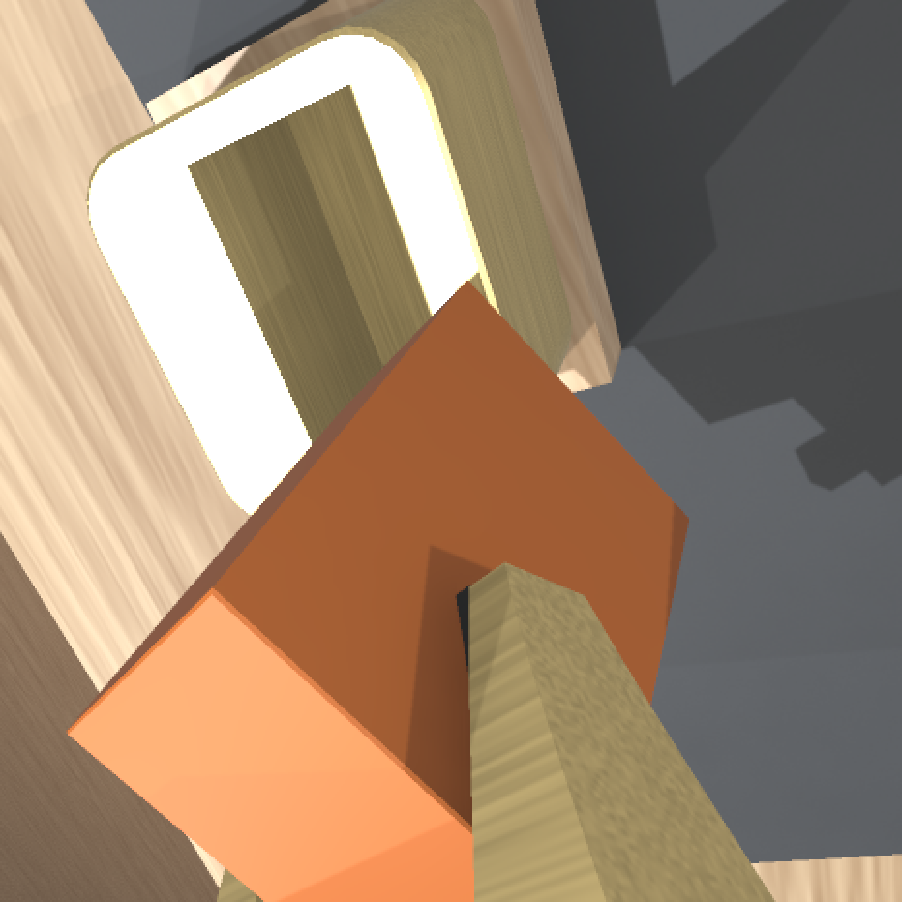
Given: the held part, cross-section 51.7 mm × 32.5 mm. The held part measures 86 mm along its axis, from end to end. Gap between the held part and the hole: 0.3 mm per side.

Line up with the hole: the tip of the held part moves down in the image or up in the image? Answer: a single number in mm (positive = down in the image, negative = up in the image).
-22.4
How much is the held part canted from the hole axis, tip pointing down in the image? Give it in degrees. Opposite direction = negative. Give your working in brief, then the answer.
Tip at [506, 463]
50 mm back along its center line: [417, 636]
If it were straight, that would be at [425, 647]
The difference has a component of 9.2 px up in the image
At about 5.75 px/mm, that's 9.2 / 5.75 = 1.6 mm
Its rear end leans asin(1.6 / 50) = 2° that way, so its tip points down in the image
So: +2
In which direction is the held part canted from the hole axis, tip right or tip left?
Right
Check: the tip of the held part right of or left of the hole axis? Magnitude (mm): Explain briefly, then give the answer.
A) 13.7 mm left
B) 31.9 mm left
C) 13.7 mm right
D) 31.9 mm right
Tip at [506, 463], hole at [340, 292]
Gap along the axis ≈ 4.3 mm
Pushed straight in, it lands at [512, 451]
Its miss has a component of 187.5 px right
Scale that way ≈ 5.87 px/mm
Offset = 187.5 / 5.87 = 31.9 mm
So: D
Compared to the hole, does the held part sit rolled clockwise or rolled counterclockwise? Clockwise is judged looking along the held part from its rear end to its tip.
Counterclockwise
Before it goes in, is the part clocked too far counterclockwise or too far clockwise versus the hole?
counterclockwise
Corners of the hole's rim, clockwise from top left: [186, 165], [370, 73], [485, 412], [317, 456]
